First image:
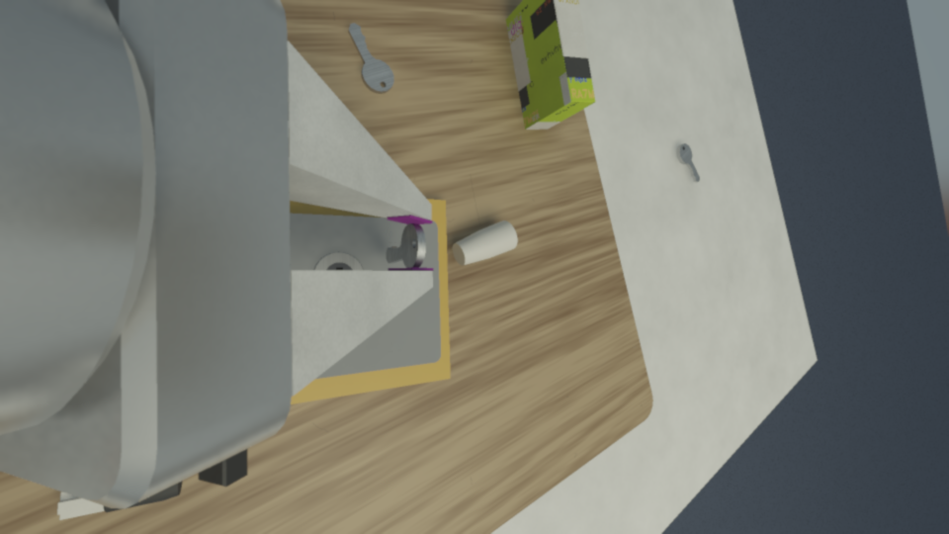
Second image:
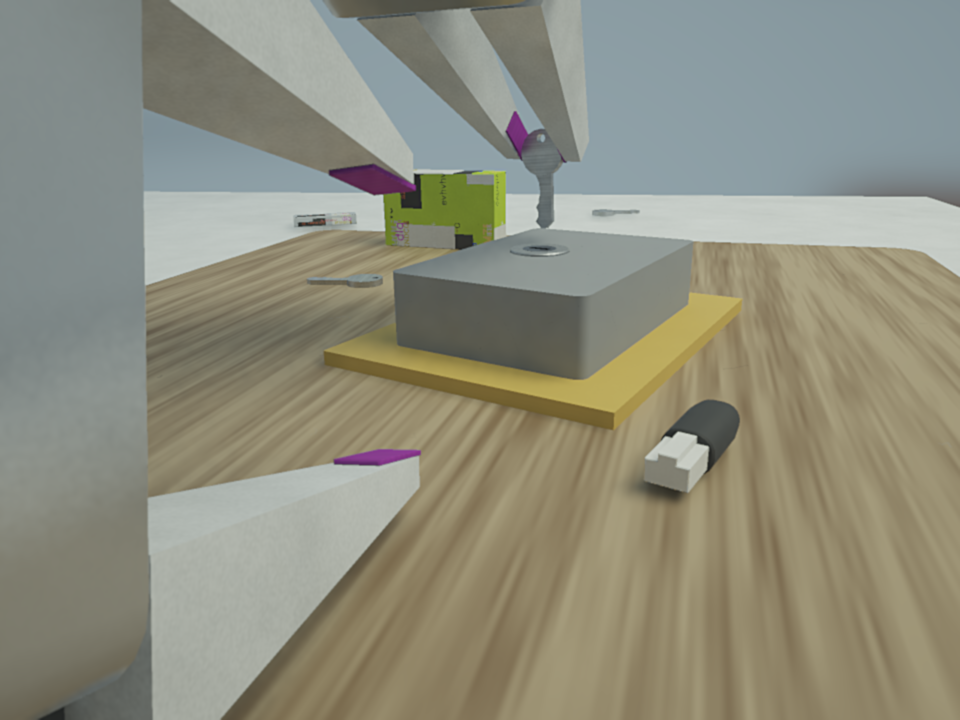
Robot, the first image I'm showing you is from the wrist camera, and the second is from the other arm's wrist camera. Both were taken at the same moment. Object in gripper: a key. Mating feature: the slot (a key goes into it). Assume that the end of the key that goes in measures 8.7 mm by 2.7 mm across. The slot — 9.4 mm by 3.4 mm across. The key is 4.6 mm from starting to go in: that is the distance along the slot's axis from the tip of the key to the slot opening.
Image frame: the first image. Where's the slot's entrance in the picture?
(339, 276)
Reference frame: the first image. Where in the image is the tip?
(388, 256)
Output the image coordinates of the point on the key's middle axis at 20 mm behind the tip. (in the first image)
(401, 250)
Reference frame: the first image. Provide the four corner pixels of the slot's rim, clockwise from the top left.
(336, 267), (342, 267), (343, 285), (336, 285)
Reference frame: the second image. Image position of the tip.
(544, 228)
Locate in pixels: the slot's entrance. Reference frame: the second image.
(539, 248)
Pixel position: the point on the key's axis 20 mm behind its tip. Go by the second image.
(543, 183)
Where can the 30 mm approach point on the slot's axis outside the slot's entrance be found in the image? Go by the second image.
(540, 176)
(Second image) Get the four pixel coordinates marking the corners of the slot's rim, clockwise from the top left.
(527, 248), (531, 246), (551, 248), (547, 250)
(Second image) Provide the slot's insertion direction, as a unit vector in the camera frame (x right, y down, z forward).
[0.02, 0.94, 0.33]
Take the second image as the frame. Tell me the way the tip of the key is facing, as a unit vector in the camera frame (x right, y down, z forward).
[0.05, 0.97, 0.24]
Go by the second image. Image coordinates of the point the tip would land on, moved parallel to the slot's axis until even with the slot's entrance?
(544, 237)
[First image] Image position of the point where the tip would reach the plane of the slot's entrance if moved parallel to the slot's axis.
(385, 256)
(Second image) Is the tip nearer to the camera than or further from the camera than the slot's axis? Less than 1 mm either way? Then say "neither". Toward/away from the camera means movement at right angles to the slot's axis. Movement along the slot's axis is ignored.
further
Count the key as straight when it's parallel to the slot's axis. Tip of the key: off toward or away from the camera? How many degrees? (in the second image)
Toward, 5°
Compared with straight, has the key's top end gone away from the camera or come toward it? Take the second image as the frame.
Away
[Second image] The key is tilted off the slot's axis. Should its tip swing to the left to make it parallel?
yes
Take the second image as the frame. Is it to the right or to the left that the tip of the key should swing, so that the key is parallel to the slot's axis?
left
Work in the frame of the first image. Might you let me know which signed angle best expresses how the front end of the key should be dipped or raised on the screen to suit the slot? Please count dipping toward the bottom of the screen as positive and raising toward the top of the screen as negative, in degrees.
-4°
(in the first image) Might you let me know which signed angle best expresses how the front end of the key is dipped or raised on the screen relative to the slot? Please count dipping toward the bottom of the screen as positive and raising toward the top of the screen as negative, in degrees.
+4°
